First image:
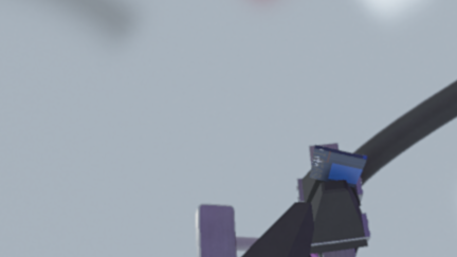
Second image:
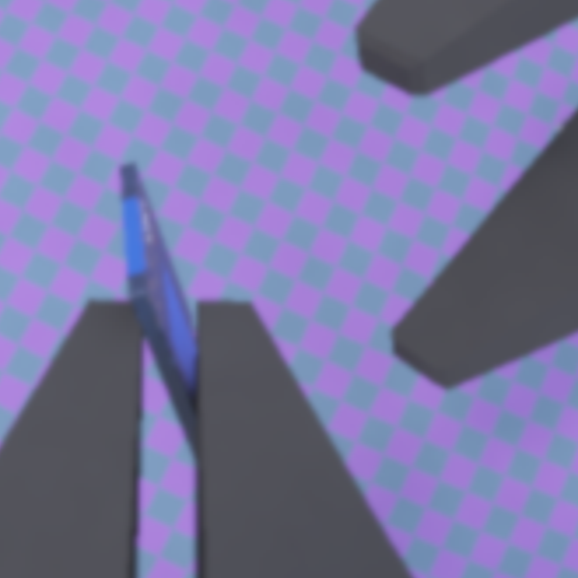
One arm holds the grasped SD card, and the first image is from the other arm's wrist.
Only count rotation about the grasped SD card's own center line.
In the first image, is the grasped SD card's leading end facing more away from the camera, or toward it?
Toward
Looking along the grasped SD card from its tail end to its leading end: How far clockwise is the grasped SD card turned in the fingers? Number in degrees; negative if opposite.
-18
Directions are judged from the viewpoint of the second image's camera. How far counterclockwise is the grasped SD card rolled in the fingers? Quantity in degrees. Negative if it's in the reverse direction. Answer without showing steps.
18
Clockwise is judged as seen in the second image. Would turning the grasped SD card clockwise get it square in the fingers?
Yes
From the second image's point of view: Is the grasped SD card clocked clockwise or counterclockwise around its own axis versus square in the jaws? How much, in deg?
18° counterclockwise
